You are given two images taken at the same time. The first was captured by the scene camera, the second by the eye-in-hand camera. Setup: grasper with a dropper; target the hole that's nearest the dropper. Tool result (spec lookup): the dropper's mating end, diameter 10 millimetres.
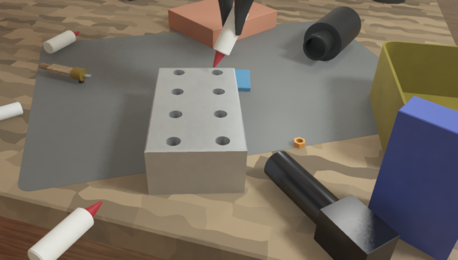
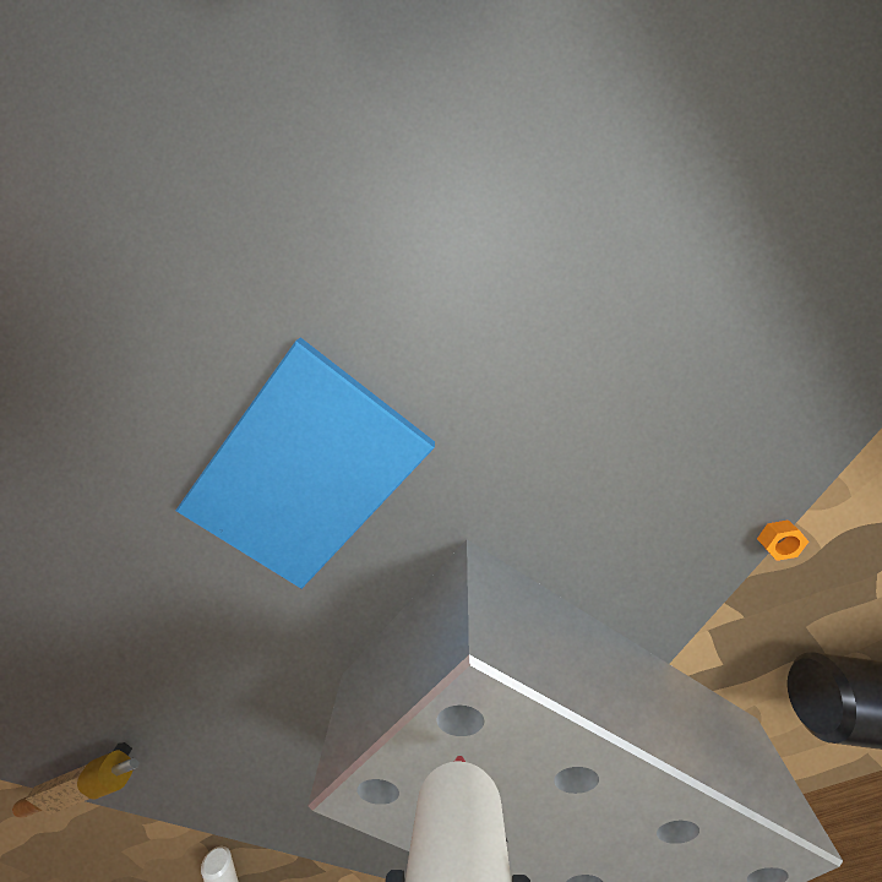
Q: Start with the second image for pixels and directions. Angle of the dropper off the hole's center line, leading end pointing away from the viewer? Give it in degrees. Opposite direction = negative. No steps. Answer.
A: 33
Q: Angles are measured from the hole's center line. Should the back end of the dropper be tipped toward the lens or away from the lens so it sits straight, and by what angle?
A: Away from the lens, 33°
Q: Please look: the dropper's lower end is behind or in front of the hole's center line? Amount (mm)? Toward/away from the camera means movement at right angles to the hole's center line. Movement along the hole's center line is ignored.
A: Behind, 4.1 mm
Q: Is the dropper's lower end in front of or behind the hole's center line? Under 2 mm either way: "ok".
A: Behind
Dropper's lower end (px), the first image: (213, 67)
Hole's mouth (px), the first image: (217, 72)
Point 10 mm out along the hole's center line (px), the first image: (217, 62)
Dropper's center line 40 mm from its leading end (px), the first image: (232, 28)
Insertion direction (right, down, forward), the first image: [-0.03, 0.82, 0.58]
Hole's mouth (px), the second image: (460, 721)
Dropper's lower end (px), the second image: (459, 760)
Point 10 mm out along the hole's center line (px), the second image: (460, 765)
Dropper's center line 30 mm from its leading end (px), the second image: (458, 857)
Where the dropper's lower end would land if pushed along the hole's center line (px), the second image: (459, 732)
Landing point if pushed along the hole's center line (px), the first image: (213, 73)
